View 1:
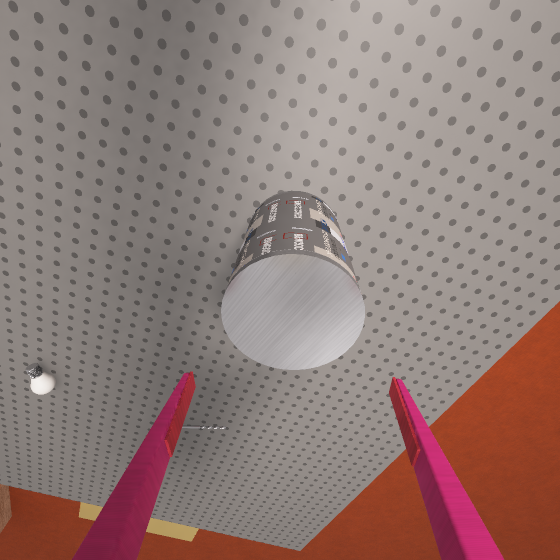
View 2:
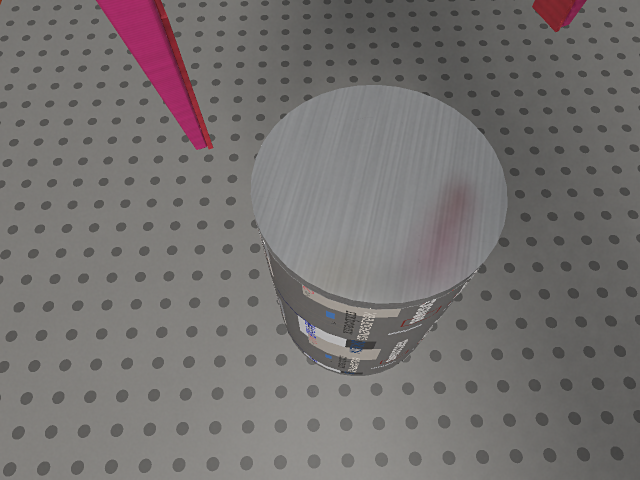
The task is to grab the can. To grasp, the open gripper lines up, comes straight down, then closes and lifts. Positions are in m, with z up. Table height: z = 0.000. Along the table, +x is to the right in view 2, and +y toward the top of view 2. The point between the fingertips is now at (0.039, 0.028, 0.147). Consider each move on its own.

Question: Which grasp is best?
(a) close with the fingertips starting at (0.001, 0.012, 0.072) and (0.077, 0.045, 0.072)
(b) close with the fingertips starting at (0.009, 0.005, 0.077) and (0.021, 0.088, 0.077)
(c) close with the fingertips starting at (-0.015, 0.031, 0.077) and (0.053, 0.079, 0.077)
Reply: (a)

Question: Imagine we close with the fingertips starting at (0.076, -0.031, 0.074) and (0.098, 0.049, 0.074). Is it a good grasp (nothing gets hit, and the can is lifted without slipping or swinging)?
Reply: No

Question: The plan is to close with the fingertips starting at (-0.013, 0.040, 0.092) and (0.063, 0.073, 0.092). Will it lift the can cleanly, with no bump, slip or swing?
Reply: No.

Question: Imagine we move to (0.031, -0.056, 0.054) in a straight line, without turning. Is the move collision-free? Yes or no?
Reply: No

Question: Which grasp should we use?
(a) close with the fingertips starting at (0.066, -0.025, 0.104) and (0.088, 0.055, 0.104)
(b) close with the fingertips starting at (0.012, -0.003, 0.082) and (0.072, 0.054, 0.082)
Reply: (b)

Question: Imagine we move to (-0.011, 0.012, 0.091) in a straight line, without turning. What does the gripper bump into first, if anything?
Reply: The can

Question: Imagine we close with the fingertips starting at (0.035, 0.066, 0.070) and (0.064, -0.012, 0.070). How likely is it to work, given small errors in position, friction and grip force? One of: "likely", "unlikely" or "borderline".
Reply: likely

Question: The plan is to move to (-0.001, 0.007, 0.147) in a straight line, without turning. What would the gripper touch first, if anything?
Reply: Nothing
